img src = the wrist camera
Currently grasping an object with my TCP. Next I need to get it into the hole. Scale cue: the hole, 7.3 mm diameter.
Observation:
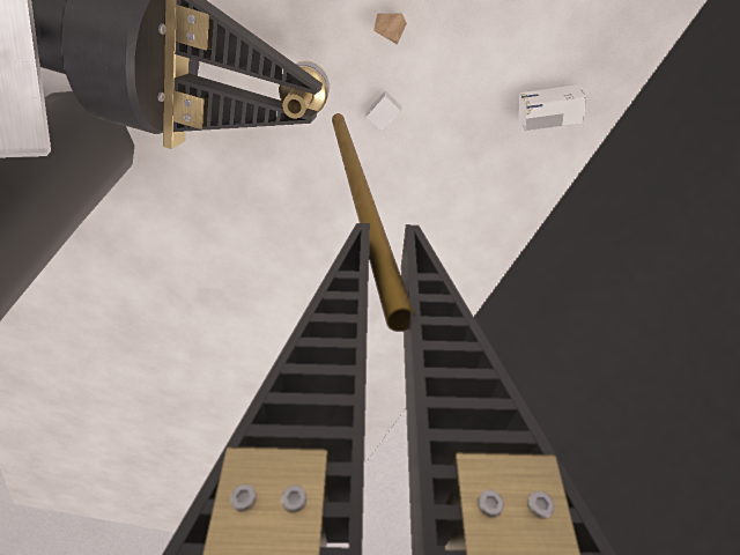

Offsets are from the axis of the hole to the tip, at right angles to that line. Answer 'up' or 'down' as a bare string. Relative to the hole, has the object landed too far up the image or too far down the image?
down

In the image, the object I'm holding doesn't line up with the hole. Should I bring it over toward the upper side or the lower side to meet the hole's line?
upper

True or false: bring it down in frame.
False

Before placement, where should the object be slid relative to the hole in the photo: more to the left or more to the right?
It should be slid more to the left.

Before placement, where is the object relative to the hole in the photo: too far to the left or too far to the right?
It's too far to the right.

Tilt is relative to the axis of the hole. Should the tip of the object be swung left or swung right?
It should be swung right.

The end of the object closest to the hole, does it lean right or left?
It leans left.

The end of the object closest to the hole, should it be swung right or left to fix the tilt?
It should be swung right.
